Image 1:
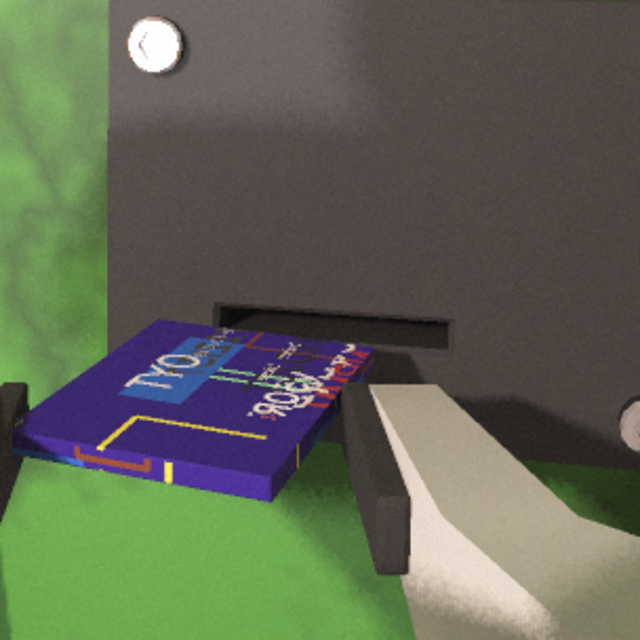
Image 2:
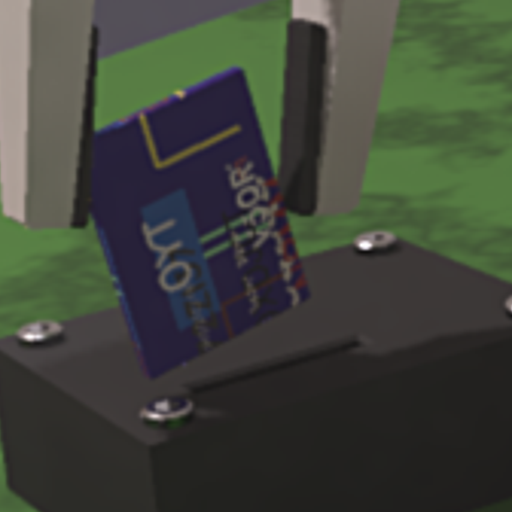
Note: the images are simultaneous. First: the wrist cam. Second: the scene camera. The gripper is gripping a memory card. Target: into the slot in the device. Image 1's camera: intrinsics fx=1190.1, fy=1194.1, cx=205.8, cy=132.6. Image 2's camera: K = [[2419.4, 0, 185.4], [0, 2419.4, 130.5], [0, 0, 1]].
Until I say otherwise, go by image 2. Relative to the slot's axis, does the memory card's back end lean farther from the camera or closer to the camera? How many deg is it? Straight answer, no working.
closer, 6°

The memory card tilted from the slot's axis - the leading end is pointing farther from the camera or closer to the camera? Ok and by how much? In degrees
farther, 6°

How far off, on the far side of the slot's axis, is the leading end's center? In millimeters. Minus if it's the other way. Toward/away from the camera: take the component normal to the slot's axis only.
-3

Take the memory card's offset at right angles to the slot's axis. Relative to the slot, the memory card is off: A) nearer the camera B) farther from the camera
A
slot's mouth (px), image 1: [331, 329]
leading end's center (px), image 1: [262, 341]
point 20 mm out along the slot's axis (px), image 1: [312, 397]
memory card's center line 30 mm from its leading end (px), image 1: [140, 455]
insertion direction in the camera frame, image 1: [0.19, -0.15, 0.97]
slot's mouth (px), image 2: [279, 363]
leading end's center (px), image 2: [228, 337]
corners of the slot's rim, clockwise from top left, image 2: [186, 385], [356, 335], [369, 341], [198, 391]
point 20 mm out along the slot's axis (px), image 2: [263, 212]
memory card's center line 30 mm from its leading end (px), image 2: [161, 119]
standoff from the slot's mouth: 5 mm
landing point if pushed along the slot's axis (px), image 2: [233, 377]
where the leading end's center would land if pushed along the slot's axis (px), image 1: [269, 325]

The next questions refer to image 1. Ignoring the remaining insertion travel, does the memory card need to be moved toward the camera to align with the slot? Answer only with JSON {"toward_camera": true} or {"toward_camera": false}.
{"toward_camera": true}
